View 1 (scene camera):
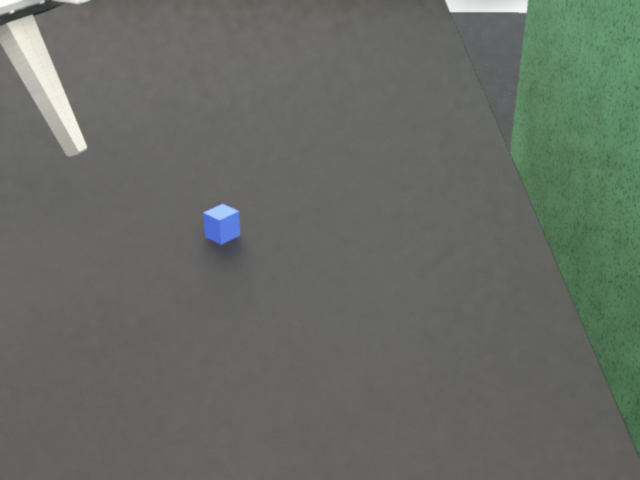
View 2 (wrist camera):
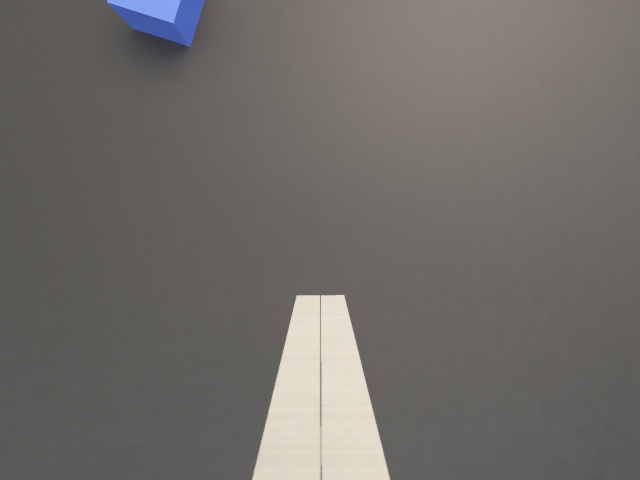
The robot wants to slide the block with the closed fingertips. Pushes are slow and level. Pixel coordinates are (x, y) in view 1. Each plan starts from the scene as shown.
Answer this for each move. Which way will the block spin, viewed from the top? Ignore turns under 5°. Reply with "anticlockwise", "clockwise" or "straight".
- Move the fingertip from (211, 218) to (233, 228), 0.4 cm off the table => clockwise
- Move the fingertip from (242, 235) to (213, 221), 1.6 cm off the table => clockwise
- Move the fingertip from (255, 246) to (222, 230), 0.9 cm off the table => clockwise
